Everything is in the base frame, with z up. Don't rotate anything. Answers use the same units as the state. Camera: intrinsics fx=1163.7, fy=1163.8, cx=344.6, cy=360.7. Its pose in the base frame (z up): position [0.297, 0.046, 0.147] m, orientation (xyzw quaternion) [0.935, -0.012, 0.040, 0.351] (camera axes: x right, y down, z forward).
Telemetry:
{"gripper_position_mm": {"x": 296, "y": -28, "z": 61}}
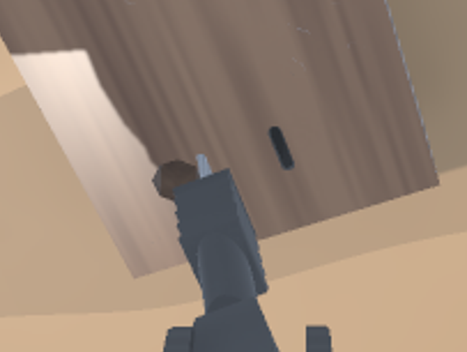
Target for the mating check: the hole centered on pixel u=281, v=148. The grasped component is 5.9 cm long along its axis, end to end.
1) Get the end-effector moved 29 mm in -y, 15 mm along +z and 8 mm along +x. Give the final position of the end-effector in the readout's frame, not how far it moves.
{"x": 304, "y": -57, "z": 76}
